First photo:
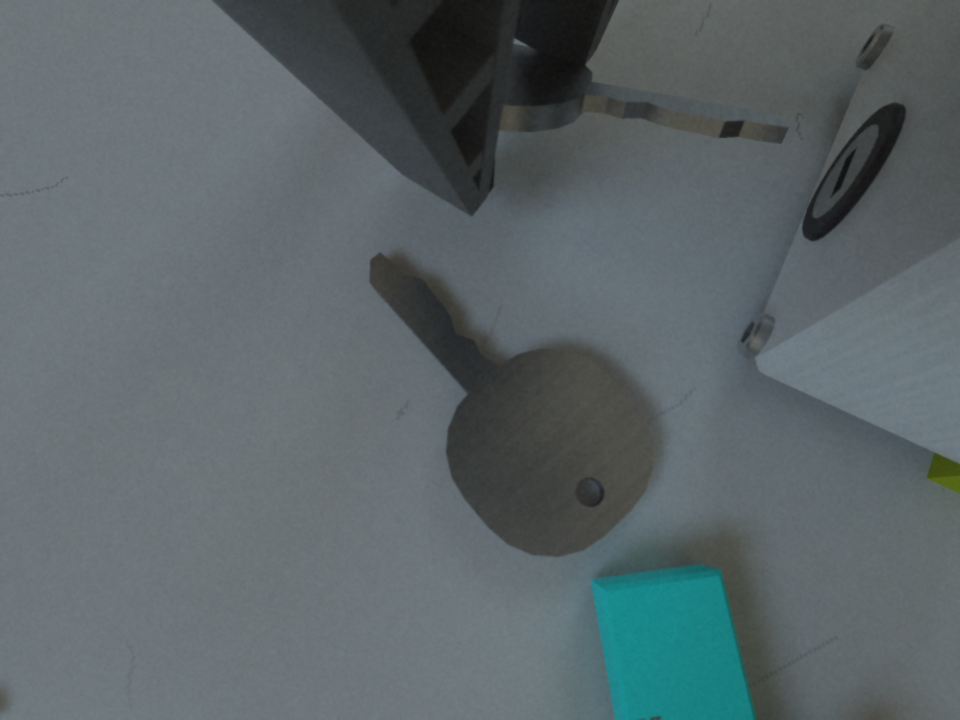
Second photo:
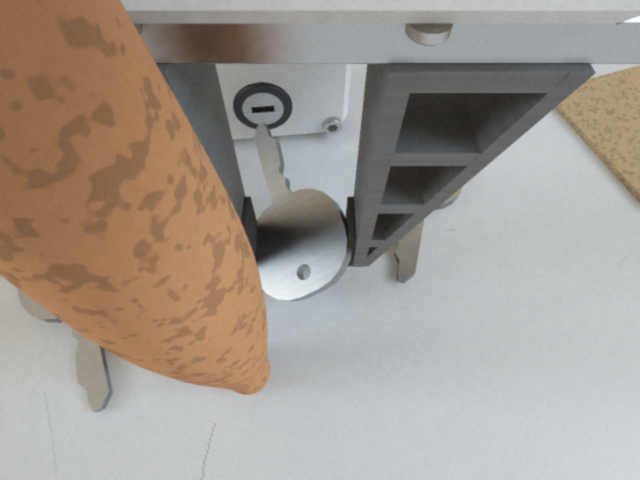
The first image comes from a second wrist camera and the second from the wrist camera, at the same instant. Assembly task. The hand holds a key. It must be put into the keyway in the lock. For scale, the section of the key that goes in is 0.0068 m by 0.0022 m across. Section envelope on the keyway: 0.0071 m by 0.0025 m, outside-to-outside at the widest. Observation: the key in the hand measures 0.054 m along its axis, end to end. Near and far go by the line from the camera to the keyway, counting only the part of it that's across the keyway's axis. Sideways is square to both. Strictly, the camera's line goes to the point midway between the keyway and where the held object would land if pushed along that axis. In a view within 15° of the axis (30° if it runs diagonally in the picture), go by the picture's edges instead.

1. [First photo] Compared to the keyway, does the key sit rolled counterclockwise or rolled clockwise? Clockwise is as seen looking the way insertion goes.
counterclockwise
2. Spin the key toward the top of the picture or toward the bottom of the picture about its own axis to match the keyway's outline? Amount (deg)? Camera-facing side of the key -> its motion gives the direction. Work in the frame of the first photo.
down, 30°
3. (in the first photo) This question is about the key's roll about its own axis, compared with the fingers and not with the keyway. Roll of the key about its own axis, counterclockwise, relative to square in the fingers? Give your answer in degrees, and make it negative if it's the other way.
29
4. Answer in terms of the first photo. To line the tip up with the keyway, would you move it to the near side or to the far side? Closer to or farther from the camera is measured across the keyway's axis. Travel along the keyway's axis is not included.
far side
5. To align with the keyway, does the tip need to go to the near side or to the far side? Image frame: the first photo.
far side
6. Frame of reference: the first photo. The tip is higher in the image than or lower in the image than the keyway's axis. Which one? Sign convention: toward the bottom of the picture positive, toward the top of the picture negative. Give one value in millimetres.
-1.9
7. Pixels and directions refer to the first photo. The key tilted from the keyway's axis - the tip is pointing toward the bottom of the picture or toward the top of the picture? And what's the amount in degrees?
up, 10°
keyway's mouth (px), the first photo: (843, 173)
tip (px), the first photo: (784, 132)
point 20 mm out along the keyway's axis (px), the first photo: (702, 118)
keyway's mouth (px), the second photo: (263, 109)
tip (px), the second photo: (262, 125)
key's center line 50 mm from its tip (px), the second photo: (308, 278)
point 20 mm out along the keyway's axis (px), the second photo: (265, 158)
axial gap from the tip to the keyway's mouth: 9.6 mm
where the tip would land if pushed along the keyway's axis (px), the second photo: (261, 103)
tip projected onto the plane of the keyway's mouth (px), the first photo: (855, 160)
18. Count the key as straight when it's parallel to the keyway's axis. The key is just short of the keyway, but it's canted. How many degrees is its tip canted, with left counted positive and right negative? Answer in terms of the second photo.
+11°
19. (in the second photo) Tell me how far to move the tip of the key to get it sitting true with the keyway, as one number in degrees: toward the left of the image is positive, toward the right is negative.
-11°
